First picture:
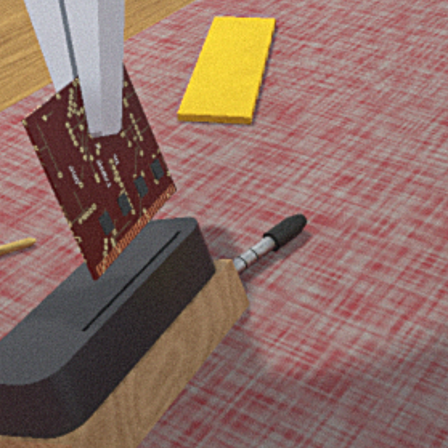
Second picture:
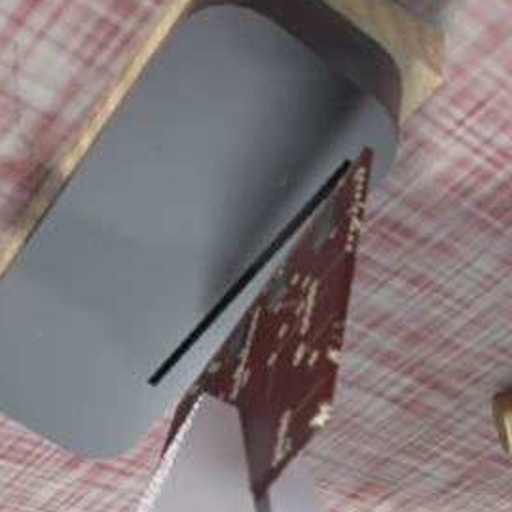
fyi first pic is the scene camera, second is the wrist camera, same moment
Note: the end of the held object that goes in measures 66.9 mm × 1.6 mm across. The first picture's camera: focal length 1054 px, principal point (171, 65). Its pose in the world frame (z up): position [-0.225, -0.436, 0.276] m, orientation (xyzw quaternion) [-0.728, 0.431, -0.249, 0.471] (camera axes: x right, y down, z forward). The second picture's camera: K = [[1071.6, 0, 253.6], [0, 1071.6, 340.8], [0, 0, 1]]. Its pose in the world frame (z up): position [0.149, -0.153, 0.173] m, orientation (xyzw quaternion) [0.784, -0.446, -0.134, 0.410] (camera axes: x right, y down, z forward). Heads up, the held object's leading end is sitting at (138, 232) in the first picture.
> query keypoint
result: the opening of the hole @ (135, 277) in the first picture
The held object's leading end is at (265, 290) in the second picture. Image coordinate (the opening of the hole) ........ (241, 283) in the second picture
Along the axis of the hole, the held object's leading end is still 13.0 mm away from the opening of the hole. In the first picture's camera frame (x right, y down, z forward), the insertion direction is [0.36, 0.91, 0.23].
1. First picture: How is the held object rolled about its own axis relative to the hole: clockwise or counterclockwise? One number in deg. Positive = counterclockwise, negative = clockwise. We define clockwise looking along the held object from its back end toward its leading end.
6

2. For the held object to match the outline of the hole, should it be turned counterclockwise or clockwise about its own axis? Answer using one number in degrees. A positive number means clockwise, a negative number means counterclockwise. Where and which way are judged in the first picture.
6

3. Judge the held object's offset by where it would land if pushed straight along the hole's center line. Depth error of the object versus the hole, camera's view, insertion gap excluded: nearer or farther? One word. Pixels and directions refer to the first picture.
farther

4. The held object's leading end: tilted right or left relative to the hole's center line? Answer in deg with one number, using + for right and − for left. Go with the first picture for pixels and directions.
1

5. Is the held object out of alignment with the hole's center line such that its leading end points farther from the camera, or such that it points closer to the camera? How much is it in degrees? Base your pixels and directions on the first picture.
0 deg

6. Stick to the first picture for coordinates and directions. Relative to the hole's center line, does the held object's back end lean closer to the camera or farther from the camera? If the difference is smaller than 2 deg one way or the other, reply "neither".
neither

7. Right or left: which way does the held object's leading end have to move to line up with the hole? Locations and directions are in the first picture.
left
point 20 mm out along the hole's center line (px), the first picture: (115, 230)
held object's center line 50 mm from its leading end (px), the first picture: (86, 114)
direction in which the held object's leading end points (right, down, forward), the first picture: [0.37, 0.90, 0.22]
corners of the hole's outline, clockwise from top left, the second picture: (344, 161), (353, 168), (156, 385), (148, 379)
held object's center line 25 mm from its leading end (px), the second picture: (240, 381)
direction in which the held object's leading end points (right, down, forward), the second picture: [0.16, -0.61, 0.78]
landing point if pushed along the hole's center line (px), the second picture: (275, 249)
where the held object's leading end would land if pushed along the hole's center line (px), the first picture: (150, 262)
